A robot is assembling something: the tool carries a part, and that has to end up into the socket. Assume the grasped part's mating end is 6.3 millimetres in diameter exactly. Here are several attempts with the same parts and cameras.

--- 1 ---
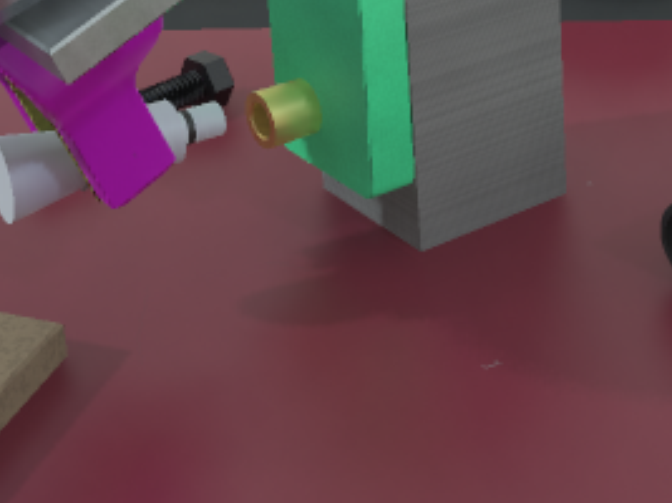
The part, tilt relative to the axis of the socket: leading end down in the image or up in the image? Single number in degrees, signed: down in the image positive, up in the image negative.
2
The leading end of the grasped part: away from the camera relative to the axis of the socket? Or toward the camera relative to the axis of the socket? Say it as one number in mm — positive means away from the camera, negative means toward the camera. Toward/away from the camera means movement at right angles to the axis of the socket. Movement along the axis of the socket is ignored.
-5
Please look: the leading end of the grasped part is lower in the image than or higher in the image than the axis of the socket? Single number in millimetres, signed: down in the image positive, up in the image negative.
-3

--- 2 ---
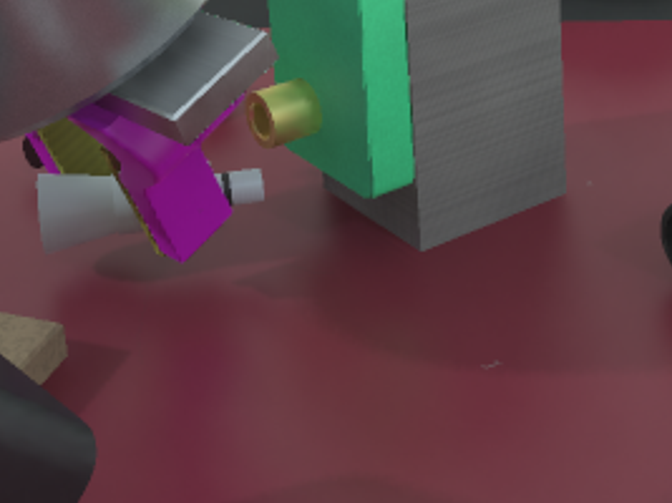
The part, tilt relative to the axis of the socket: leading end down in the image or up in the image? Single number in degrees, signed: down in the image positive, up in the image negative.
11
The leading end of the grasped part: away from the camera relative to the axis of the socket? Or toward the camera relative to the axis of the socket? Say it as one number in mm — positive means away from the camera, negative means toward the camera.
5
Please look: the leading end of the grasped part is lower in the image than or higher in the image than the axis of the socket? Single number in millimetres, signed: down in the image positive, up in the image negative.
11

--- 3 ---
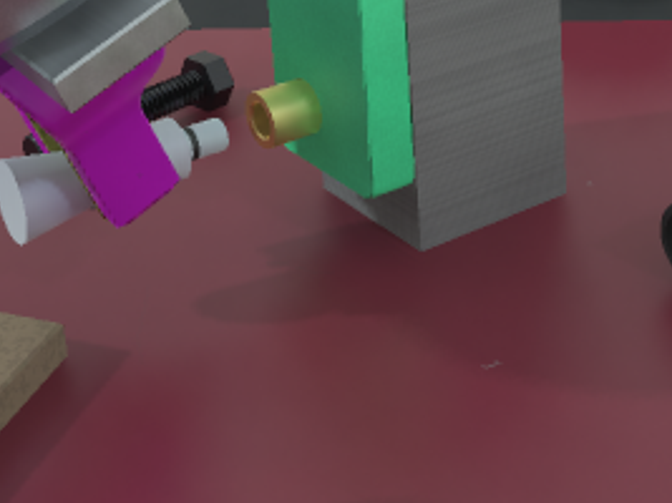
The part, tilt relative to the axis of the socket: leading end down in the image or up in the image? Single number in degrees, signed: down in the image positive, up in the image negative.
0
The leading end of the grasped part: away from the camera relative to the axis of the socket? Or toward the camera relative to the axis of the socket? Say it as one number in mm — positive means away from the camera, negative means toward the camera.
0
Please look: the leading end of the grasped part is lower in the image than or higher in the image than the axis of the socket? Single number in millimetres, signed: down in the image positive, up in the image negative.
0

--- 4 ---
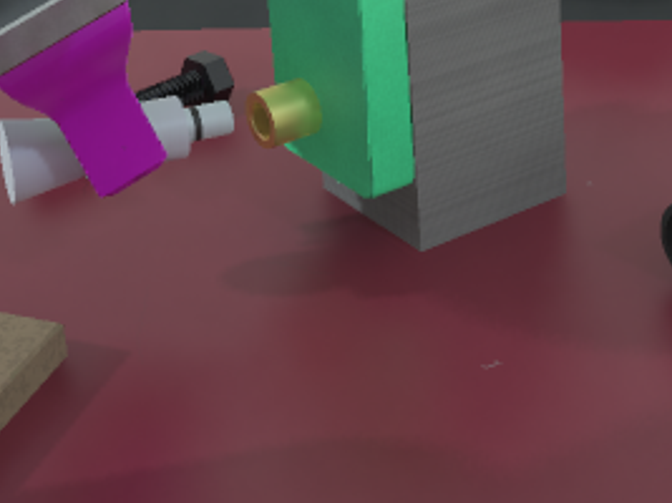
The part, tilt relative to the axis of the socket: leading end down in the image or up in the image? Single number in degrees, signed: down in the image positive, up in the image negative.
6
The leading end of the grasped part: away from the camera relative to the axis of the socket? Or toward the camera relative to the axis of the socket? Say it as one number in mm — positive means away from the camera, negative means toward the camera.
-1
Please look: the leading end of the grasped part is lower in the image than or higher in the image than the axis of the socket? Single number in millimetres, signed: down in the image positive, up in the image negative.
-3

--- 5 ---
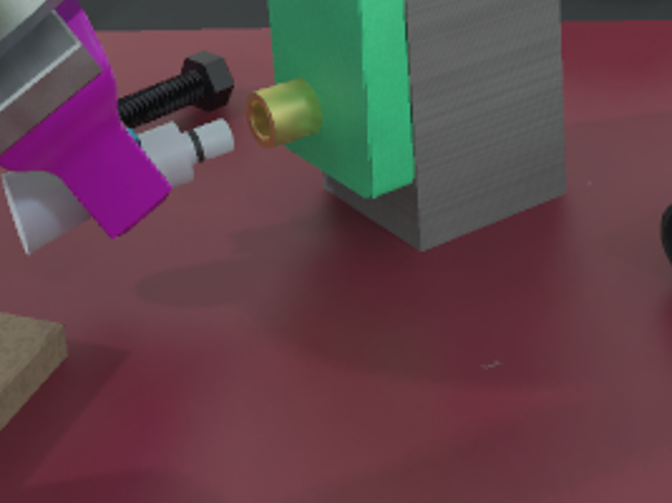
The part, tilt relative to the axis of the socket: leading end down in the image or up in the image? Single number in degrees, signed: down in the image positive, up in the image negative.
-2
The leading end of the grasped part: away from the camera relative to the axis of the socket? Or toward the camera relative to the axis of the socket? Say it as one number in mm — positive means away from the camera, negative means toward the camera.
1
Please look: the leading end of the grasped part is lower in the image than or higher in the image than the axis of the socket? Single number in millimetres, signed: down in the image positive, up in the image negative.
1

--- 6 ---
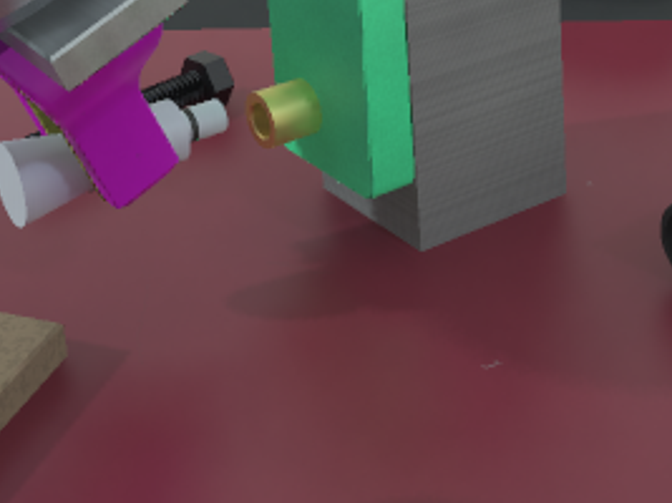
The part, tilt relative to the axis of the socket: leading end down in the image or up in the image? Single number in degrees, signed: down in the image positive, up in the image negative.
-1
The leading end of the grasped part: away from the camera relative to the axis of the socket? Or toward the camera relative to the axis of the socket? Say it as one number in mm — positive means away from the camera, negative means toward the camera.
-2
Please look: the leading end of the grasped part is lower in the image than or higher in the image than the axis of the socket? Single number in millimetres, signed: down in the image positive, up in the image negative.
-3
